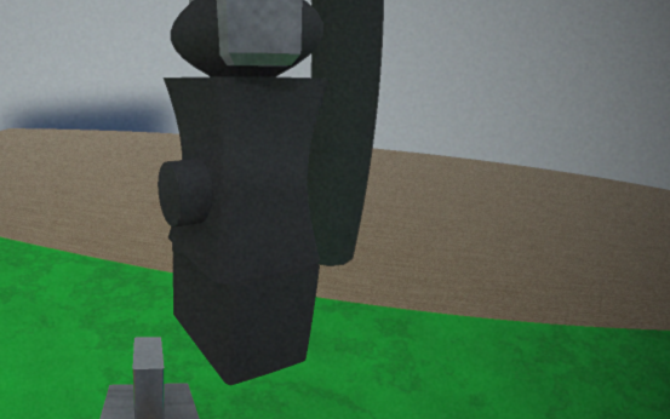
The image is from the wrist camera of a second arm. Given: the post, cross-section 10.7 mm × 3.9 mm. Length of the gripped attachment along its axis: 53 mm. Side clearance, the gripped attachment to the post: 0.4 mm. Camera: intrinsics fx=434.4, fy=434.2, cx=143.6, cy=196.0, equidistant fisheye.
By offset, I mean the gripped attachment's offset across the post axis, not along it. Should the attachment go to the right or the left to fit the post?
It should go to the left.

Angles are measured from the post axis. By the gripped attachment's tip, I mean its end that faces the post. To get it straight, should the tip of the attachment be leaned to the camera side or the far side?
Lean it 12° to the camera side.

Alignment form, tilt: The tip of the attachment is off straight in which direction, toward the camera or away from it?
The tip is off straight by 12° away from the camera.

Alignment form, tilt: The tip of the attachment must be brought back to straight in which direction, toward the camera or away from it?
The tip must be brought back 12° toward the camera.

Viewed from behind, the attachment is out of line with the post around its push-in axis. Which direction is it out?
Counterclockwise
